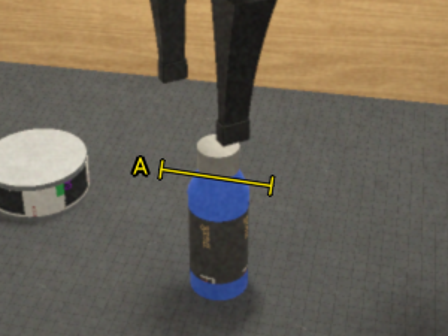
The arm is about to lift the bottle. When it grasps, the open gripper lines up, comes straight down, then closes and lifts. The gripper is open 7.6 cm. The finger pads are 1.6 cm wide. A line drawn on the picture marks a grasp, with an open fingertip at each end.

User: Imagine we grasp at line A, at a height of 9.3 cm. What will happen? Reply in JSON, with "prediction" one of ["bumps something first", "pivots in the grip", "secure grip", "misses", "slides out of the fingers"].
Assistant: {"prediction": "secure grip"}
